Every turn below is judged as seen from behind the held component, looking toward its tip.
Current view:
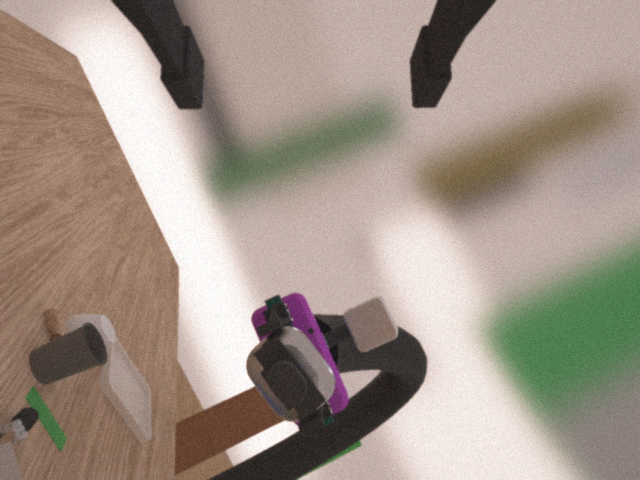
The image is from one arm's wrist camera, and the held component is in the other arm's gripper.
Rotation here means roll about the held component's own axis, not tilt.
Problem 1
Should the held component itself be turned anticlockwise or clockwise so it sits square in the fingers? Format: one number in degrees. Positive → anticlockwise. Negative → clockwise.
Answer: 14

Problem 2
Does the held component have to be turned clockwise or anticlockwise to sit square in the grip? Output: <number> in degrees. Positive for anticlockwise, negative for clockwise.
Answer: 14
